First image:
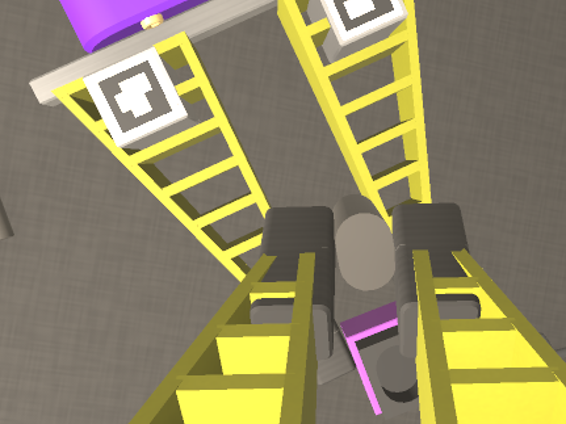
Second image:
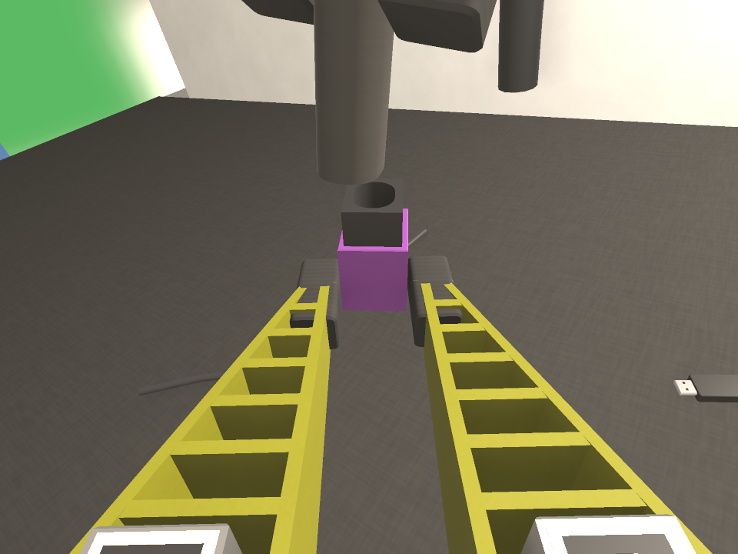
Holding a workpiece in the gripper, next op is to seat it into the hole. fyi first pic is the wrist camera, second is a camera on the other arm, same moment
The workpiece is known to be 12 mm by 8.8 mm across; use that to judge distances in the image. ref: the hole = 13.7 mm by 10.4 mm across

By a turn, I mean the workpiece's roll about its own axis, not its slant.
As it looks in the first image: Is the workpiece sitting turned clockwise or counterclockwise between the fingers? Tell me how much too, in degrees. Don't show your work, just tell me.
8° counterclockwise

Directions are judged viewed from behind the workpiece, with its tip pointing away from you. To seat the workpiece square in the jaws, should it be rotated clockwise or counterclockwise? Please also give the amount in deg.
8° clockwise
